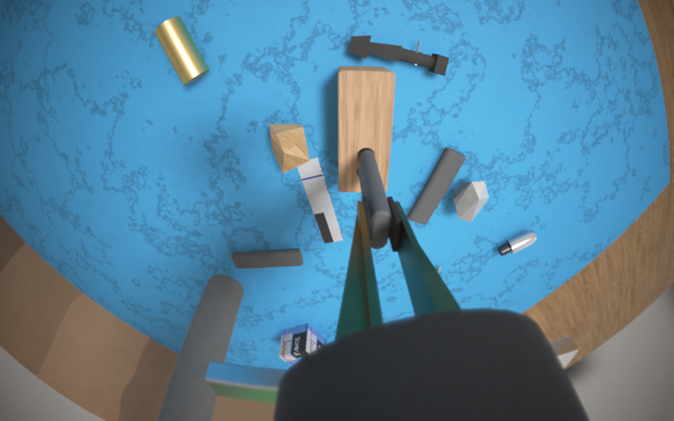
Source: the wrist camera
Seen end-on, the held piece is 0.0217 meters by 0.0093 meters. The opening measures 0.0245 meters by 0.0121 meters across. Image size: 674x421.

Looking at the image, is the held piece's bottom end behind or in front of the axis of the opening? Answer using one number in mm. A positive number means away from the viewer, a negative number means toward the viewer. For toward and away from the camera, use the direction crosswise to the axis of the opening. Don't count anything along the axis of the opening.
-3.3
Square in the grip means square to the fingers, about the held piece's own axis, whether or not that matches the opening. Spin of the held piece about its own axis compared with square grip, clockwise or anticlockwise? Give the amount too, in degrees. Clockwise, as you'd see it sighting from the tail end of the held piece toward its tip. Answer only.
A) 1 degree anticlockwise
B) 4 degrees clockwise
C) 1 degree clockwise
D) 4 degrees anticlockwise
B
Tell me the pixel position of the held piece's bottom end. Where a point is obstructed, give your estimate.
(366, 163)
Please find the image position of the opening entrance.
(365, 164)
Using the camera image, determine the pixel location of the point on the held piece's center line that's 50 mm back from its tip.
(374, 202)
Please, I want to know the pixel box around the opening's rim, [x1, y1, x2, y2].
[356, 148, 374, 179]
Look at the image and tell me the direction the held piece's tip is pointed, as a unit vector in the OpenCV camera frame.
[0.01, -0.54, 0.84]
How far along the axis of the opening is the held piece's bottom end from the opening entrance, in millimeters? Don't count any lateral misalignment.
6.5 mm
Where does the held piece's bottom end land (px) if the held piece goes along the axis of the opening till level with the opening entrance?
(365, 160)
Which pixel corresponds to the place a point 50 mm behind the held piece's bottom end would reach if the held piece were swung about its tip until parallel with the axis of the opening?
(374, 203)
